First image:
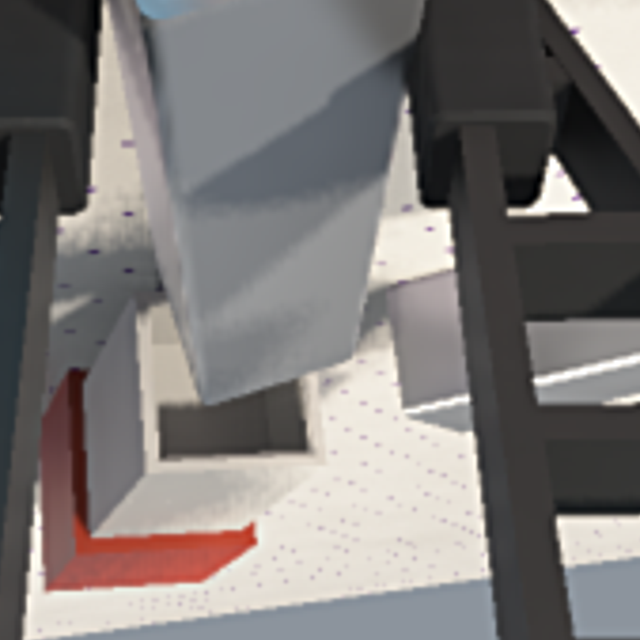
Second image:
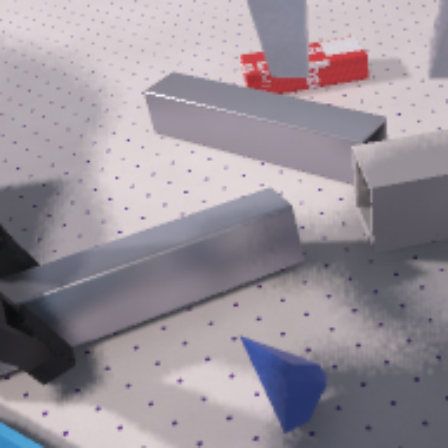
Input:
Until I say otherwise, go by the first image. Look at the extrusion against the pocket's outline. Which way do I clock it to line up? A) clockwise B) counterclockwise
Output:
A
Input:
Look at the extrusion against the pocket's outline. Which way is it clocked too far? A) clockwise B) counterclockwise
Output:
B
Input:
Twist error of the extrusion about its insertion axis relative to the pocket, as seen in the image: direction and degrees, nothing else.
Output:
counterclockwise 13°
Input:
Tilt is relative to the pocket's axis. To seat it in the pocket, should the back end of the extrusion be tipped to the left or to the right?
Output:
right
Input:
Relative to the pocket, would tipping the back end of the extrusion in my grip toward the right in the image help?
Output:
Yes
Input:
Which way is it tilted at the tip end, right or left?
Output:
right
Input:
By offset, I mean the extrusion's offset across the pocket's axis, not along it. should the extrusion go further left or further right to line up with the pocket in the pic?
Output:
further right
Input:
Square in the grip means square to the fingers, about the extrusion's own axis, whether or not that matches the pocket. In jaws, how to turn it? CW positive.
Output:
+17°
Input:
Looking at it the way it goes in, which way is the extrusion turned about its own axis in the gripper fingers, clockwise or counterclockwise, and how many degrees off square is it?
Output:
17° counterclockwise
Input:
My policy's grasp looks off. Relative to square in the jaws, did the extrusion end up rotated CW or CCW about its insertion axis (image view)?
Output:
CCW
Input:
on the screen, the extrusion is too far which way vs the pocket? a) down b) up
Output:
b
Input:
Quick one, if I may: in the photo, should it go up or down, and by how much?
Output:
Down, 1.9 mm
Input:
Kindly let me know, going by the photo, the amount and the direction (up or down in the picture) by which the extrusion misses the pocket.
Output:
Up, 1.9 mm
